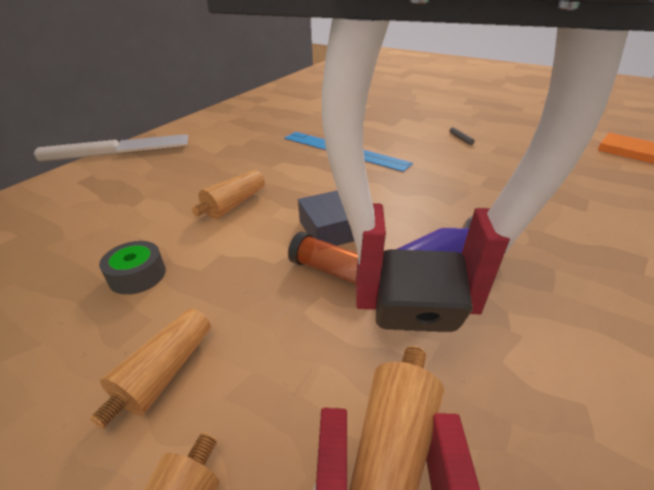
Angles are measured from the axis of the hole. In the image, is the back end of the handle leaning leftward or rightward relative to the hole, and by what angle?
Leftward, 14°
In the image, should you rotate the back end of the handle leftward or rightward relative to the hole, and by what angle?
Rightward, 14°
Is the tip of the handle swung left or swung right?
It's swung right.
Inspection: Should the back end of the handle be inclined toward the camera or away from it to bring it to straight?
The back end should be inclined 16° away from the camera.
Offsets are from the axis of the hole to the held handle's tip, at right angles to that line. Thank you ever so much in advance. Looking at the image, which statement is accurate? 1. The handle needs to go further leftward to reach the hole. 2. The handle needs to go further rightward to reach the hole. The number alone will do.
2
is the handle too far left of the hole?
yes
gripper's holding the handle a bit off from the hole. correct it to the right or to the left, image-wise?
to the right
